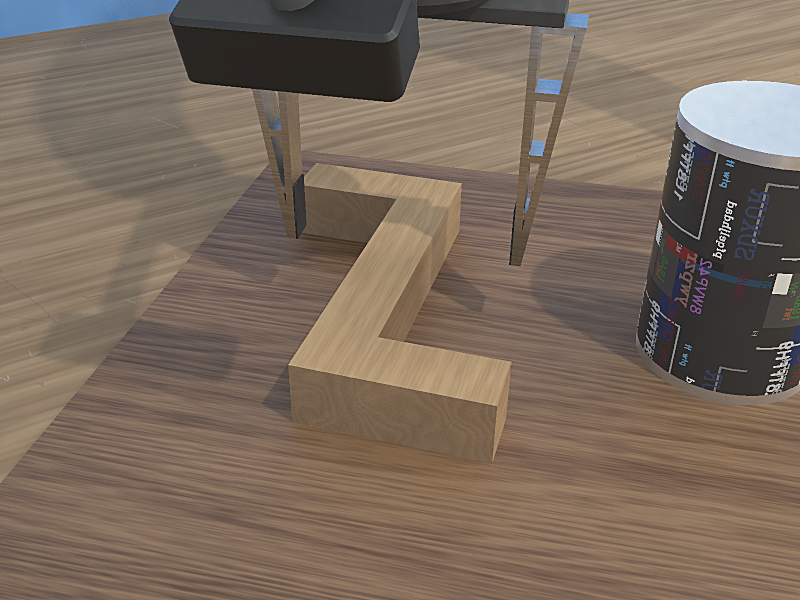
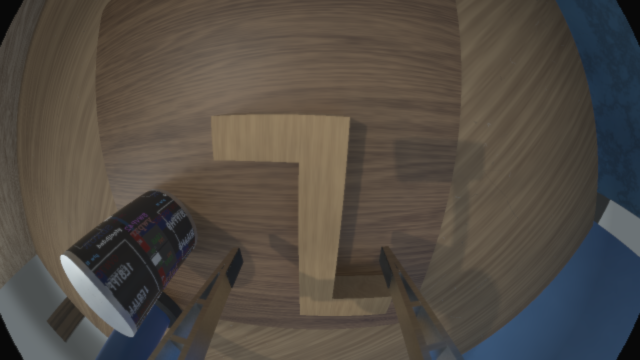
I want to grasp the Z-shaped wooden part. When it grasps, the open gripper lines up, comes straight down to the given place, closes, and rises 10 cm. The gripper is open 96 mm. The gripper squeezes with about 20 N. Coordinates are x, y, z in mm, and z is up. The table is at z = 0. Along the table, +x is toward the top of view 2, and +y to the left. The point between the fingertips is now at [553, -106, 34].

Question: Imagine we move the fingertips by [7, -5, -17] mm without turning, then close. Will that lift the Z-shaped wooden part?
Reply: Yes.
